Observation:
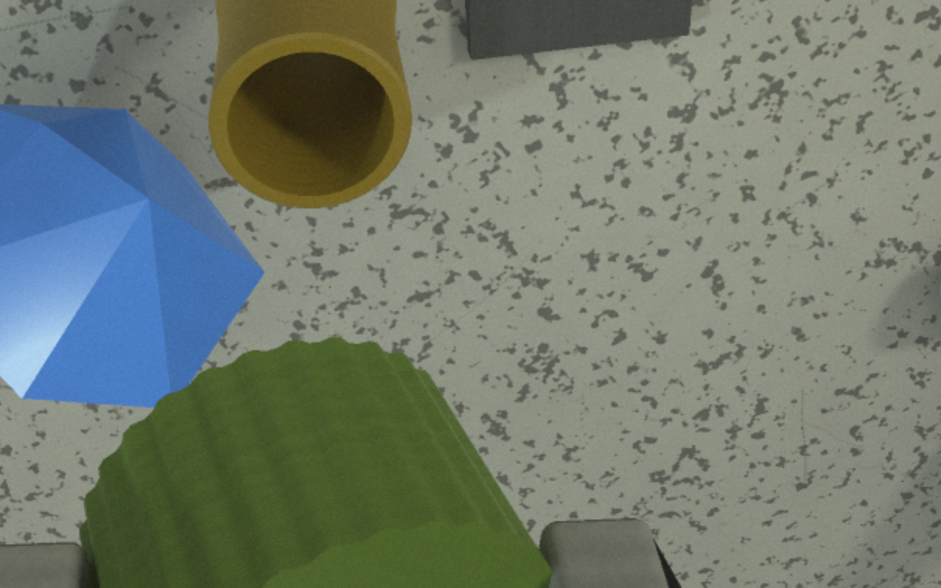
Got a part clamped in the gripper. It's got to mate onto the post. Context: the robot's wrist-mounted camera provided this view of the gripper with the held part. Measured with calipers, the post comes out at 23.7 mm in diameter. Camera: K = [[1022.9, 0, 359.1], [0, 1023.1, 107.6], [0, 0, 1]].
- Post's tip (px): [311, 126]
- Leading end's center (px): [275, 488]
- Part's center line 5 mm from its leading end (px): [295, 539]
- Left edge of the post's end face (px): [212, 128]
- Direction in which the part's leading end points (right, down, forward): [-0.37, -0.47, 0.80]
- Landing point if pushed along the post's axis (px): [280, 169]
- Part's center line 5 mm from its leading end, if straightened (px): [274, 543]
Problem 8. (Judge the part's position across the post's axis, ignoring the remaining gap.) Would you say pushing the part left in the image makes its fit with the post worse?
Yes
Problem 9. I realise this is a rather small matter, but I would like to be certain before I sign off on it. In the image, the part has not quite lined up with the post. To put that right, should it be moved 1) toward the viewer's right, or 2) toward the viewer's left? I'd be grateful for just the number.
1
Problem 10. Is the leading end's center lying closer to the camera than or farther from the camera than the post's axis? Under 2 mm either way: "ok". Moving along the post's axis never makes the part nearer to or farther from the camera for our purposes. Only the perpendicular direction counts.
Farther
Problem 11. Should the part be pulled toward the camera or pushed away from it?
pulled
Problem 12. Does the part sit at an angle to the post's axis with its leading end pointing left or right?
Left
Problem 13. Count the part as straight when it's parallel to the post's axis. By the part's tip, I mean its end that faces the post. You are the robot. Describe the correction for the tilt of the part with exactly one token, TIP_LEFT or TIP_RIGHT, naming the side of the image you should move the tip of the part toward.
TIP_RIGHT
